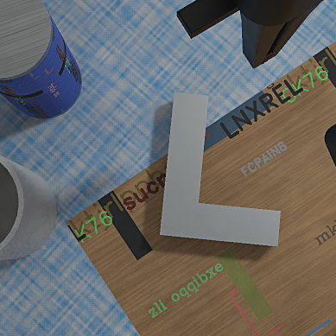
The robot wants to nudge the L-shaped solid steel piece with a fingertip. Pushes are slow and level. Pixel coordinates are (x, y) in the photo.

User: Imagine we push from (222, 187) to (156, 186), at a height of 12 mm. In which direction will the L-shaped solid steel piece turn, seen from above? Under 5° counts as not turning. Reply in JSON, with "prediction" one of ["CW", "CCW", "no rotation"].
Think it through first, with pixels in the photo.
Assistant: In the photo, it goes mostly left.
The center of mass is at (203, 187).
The push's line passes through the center of mass.
Pushing left, through the center of mass, slides it with almost no turn.
Answer: {"prediction": "no rotation"}
